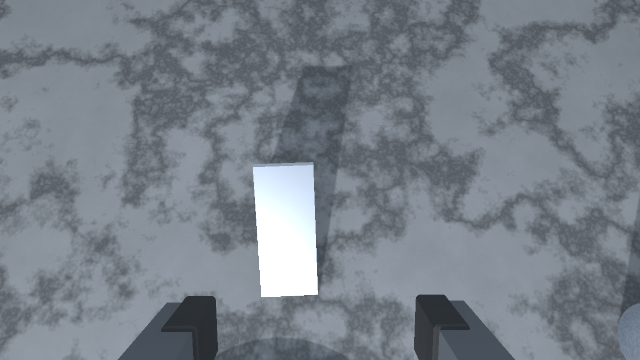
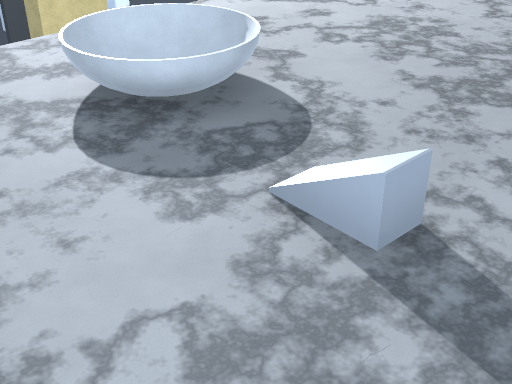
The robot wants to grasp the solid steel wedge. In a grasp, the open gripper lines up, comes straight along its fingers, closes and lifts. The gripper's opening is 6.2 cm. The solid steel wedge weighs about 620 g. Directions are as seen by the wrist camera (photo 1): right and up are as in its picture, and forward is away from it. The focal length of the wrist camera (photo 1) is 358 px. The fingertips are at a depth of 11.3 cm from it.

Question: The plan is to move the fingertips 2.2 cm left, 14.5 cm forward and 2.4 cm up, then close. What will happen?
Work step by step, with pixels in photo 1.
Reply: Open fingertips: [245, 209] and [331, 209]
Their height above the table: 1.0 cm
Way in: clear.
The fingers overlap it by 2.2 cm from their tips.
Width at the pads: 3.8 cm
Once gripped, the pads press on it head-on.
Weight: about 620 g
Center of mass: [287, 216]
The pads can hold that.
Answer: It's held firmly, and lifts cleanly.
